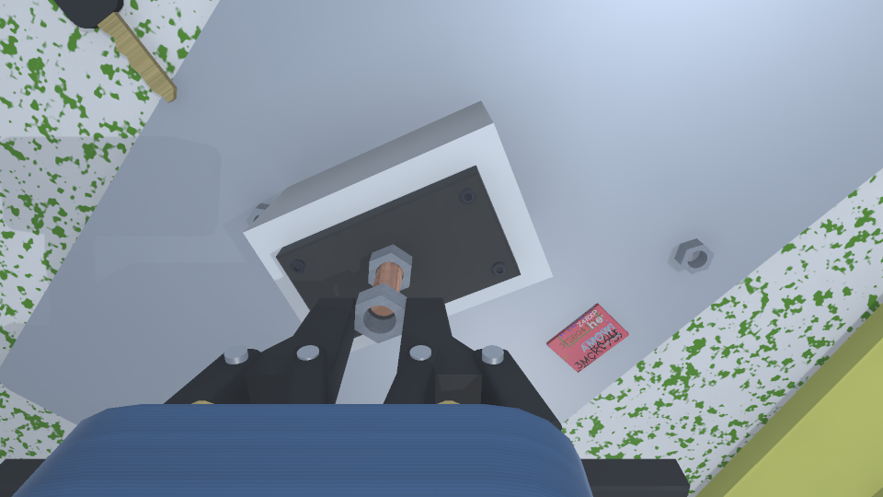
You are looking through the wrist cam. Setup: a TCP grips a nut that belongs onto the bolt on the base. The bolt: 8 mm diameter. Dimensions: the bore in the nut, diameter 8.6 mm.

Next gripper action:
It's lined up and straight, so push it straight on.
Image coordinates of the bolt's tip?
(383,304)
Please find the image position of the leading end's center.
(382,306)
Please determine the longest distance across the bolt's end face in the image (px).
28 px
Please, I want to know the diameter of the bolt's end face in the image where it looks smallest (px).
24 px
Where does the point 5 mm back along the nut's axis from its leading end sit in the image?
(380,316)
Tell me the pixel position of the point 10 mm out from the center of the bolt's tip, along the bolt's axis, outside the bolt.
(378,324)
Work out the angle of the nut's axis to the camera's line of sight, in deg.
32°
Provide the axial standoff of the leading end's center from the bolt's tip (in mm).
1.2 mm
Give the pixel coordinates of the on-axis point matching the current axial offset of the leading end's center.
(382,306)
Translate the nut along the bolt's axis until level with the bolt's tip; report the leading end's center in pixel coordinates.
(383,303)
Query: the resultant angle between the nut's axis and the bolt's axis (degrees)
0°
